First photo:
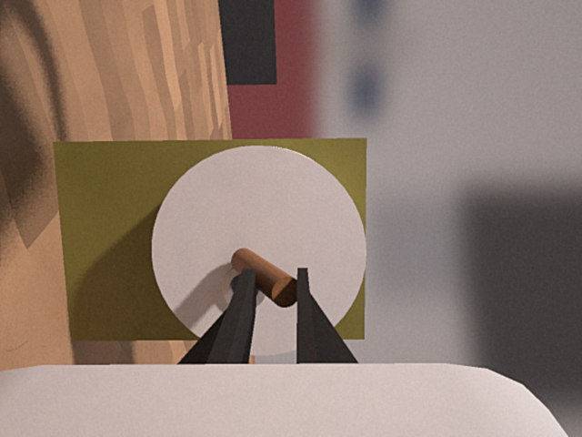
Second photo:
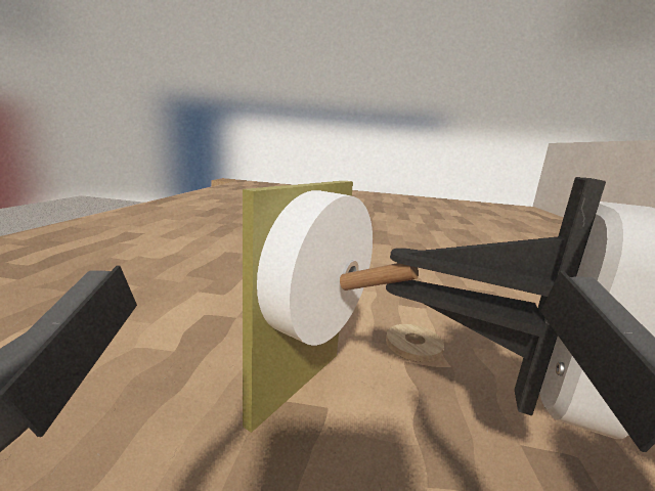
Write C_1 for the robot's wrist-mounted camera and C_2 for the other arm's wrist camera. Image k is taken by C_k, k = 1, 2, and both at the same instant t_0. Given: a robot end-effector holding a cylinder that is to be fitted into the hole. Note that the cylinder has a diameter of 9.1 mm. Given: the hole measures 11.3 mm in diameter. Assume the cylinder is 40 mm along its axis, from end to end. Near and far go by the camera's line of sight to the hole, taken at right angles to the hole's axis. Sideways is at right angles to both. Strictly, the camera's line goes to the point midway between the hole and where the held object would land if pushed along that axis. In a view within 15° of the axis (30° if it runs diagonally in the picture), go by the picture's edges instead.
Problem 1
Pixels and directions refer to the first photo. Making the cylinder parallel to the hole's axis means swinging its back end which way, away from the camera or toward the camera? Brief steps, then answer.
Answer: Tip at (242, 260)
30 mm back along its center line: (273, 282)
If it were straight, that would be at (229, 285)
The difference has a component of 17.4 px toward the camera
At about 3.2 px/mm, that's 17.4 / 3.2 = 5.4 mm
Its back end leans asin(5.4 / 30) = 10° that way, so its tip points away from the camera
=> Away

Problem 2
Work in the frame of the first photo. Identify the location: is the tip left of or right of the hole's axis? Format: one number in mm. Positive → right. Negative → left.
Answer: -4.7

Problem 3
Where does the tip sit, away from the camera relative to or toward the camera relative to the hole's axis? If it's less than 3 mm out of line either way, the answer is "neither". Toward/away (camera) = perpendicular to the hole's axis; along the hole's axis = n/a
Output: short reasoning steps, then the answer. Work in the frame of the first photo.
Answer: The first photo: tip at (242, 260), hole at (244, 288)
The second photo: tip at (344, 282), hole at (351, 275)
Let g be the gap along the axis, d the offset away from the first photo's camera, and s the offset to the right in the first photo
s ≈ -4.7 mm
In the first photo it looks -9.2 mm out along the axis: 0.34 g + 0.94 d + 0.04 s = -9.2
In the second photo it looks -2.6 mm out along the axis: 0.9 g + 0.43 d + 0.01 s = -2.6
Solving: g = 2.1 mm, d = -10.3 mm
=> Toward
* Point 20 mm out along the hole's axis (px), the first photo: (236, 307)
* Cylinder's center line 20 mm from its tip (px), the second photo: (377, 276)
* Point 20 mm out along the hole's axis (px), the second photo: (384, 285)
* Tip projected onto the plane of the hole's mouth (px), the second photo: (341, 281)
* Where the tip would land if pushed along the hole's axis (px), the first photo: (243, 258)
